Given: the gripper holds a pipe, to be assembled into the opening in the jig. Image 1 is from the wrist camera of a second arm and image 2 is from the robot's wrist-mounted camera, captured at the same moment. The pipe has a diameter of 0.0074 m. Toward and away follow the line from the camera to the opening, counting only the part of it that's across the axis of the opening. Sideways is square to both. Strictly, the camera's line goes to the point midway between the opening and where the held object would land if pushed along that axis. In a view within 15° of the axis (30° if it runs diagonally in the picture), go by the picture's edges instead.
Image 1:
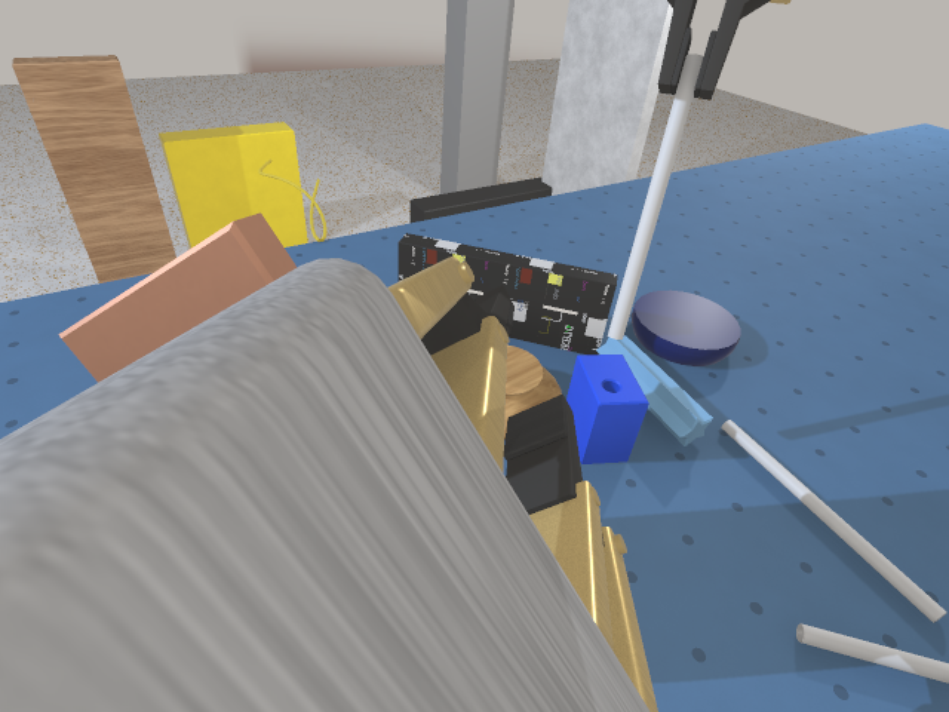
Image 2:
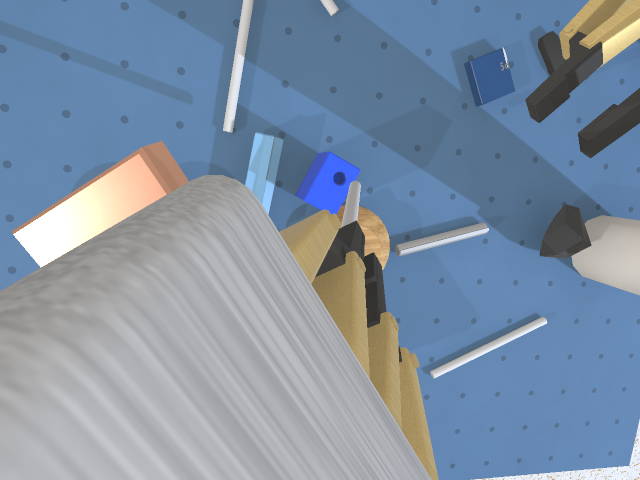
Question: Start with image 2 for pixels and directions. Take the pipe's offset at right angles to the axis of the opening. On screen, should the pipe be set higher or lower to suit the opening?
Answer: higher
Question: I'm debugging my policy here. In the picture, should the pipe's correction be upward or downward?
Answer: Upward
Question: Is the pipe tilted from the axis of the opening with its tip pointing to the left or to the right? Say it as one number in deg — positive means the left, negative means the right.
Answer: -18
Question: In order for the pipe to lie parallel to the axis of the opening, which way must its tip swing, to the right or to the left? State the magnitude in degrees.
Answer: 18° left
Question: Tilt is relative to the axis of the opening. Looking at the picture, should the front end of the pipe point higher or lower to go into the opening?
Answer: lower
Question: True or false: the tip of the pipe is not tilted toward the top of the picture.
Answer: False
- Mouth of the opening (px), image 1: (611, 385)
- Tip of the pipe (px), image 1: (615, 337)
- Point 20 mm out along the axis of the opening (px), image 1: (620, 356)
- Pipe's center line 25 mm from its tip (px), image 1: (629, 288)
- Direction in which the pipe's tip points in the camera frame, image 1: [-0.19, 0.94, 0.29]
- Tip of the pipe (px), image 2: (355, 186)
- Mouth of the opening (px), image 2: (339, 178)
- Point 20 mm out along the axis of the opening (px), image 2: (347, 179)
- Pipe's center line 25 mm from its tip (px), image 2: (353, 196)
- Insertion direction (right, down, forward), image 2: [-0.20, -0.17, 0.96]
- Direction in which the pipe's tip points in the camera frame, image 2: [0.12, -0.37, 0.92]
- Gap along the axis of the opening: 0.030 m
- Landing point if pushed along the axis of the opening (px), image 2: (343, 184)
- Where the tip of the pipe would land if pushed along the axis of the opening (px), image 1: (601, 382)
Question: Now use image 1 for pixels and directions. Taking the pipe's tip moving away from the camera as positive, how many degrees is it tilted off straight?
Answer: -22°
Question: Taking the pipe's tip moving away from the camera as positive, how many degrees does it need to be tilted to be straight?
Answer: 22°
